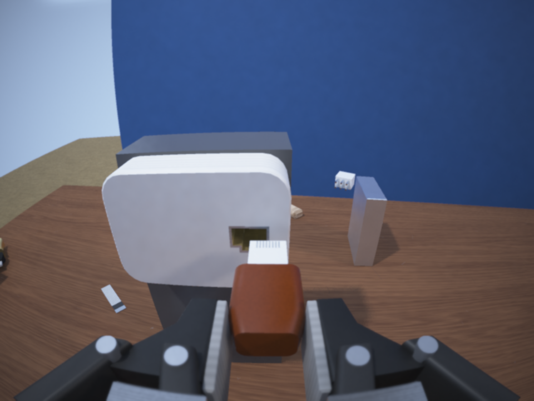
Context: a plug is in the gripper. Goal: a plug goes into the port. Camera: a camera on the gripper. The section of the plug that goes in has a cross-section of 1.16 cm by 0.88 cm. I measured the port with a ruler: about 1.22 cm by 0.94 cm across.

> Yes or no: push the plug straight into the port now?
No. Move the plug 7 mm left. Then guide it straight in.
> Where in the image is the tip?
[268, 248]
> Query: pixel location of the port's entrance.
[249, 237]
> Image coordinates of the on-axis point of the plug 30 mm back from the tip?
[267, 319]
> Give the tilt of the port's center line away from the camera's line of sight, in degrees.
34°
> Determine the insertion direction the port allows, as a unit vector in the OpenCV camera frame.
[0.00, -0.44, 0.90]
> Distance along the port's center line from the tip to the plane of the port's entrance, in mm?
6 mm
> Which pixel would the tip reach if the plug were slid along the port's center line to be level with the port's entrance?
[268, 238]
